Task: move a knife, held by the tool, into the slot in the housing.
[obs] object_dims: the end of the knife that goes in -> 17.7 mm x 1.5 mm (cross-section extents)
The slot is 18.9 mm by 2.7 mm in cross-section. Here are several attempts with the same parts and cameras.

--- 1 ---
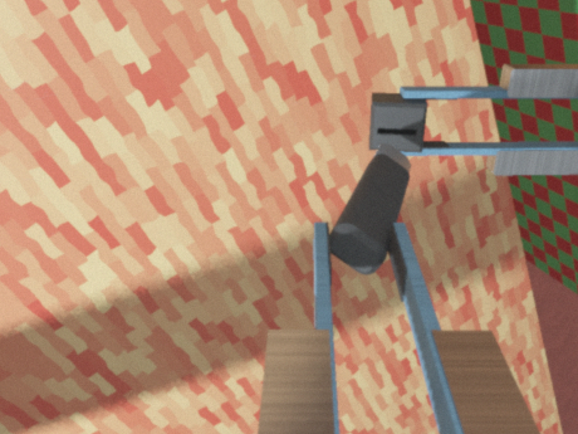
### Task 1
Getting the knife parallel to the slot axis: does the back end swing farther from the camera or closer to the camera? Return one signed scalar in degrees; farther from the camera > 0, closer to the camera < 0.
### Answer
4
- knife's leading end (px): (397, 150)
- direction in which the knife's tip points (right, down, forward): [0.26, -0.40, 0.88]

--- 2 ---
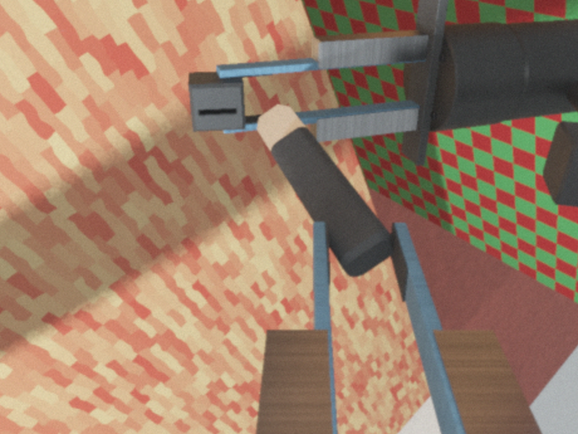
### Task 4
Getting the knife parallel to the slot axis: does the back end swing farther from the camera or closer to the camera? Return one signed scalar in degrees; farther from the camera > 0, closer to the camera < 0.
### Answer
-6
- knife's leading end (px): (268, 111)
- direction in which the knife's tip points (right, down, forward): [-0.36, -0.57, 0.74]

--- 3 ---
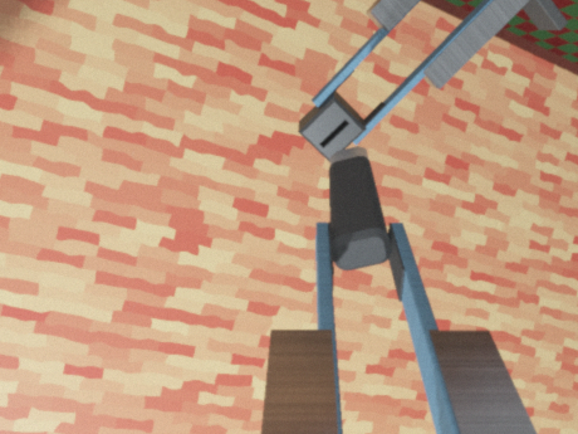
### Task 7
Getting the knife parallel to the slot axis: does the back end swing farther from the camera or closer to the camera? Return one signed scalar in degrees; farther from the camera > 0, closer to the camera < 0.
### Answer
2
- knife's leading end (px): (347, 149)
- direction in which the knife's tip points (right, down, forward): [0.01, -0.41, 0.91]

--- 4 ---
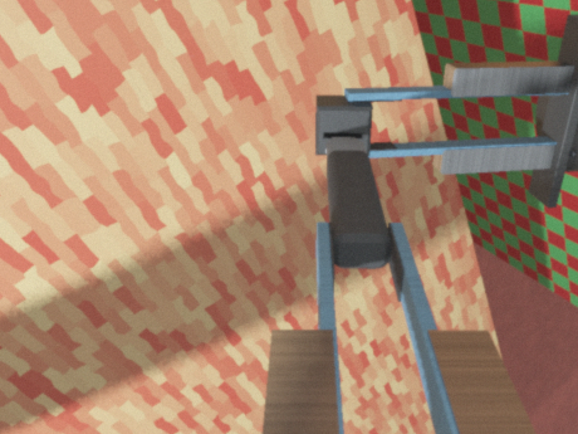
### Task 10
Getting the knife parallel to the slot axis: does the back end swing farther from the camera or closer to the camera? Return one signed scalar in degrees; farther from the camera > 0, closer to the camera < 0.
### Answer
0
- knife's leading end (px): (343, 138)
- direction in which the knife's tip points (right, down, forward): [-0.01, -0.47, 0.88]

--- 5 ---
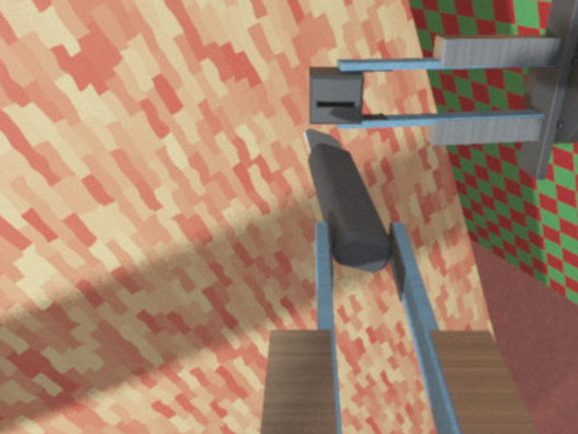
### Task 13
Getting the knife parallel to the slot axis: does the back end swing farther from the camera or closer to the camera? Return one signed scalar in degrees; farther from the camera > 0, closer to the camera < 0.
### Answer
-3
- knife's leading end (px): (319, 131)
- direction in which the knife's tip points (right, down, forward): [-0.12, -0.49, 0.86]

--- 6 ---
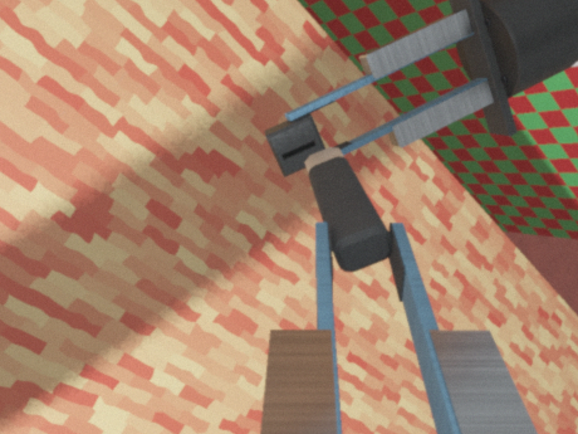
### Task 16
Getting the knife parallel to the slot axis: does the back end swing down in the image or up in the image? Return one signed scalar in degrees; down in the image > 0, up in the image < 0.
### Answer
-6
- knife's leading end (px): (320, 151)
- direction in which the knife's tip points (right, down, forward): [-0.12, -0.40, 0.91]

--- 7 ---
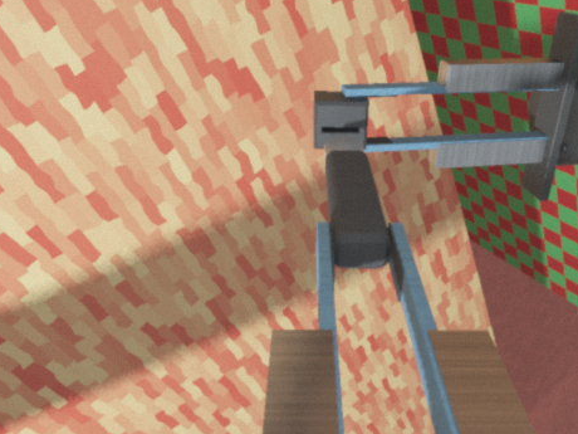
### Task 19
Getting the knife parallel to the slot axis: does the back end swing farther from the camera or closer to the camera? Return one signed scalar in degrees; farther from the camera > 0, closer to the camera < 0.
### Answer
0
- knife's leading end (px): (342, 138)
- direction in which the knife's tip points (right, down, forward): [-0.02, -0.47, 0.88]

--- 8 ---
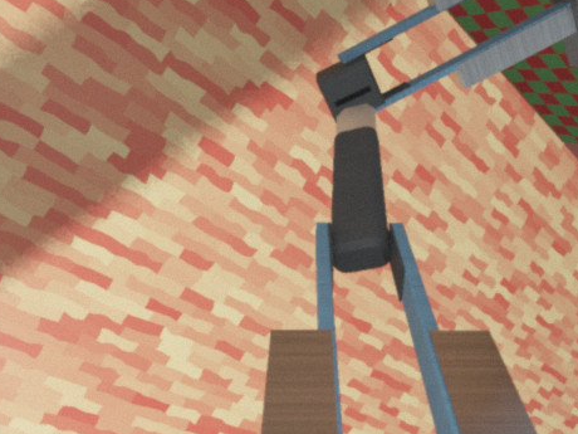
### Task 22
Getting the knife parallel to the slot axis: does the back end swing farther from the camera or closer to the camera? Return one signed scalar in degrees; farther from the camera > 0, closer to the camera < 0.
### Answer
-8
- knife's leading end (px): (355, 106)
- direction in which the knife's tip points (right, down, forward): [0.04, -0.61, 0.79]
